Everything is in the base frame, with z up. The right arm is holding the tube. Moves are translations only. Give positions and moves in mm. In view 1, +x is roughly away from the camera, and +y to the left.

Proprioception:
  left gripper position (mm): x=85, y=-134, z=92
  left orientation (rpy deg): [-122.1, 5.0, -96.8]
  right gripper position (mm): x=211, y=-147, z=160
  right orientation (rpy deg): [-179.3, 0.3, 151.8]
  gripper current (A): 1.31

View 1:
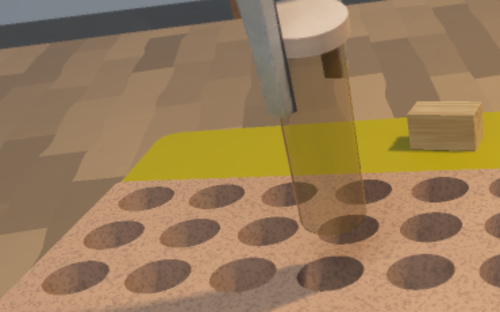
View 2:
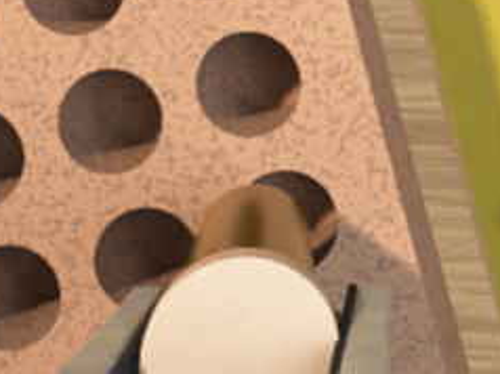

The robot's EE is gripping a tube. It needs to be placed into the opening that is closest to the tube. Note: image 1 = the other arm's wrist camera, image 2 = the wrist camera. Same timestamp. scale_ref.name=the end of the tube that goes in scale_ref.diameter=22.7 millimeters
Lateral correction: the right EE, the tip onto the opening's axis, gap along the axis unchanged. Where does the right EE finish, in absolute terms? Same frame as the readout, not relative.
x=210, y=-143, z=160

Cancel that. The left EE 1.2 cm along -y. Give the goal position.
x=85, y=-146, z=92
